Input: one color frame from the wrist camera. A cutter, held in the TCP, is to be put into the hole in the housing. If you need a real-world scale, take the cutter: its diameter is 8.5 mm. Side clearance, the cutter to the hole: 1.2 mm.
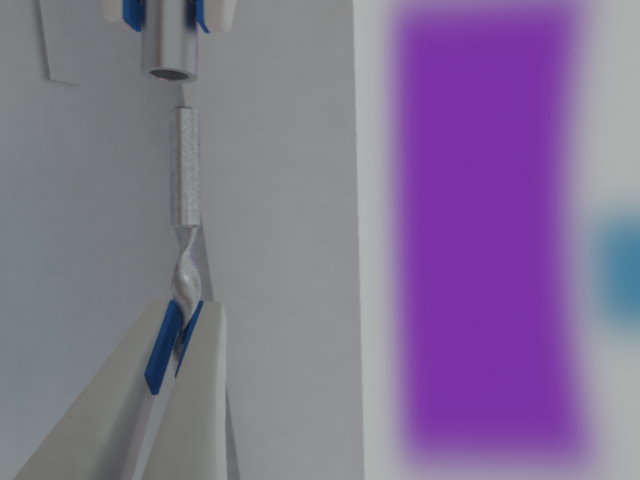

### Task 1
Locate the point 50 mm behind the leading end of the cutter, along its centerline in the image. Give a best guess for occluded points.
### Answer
[186, 282]

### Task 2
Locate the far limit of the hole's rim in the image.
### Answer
[169, 80]

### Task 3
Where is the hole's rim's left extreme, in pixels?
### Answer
[149, 73]

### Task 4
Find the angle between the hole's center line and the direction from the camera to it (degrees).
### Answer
74.7°

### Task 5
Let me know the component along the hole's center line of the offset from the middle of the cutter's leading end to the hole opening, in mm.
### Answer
10.2 mm

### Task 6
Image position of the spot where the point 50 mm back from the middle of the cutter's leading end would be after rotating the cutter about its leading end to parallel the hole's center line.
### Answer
[181, 282]

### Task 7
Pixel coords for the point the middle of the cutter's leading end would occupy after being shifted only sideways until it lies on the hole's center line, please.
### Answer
[168, 110]

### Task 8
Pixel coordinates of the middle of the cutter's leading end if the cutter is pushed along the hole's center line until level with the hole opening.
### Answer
[185, 73]

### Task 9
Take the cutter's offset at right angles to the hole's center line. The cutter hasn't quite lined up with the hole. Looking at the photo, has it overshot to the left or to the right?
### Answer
It has overshot to the right.

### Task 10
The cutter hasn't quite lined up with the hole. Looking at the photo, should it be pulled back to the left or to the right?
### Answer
It should be pulled back to the left.

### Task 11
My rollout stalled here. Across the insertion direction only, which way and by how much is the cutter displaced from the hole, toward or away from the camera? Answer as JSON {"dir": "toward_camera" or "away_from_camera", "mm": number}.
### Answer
{"dir": "toward_camera", "mm": 4.0}

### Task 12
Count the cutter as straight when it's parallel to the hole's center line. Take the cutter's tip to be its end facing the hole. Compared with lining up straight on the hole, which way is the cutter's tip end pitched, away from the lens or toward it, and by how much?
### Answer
Away from the lens, 2.2°

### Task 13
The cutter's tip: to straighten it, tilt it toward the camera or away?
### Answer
Toward, by 2.2°.

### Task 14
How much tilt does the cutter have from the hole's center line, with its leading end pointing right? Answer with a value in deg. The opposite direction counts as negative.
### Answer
-1.4

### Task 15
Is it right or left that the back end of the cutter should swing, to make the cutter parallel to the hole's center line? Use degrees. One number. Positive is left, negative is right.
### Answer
1.4
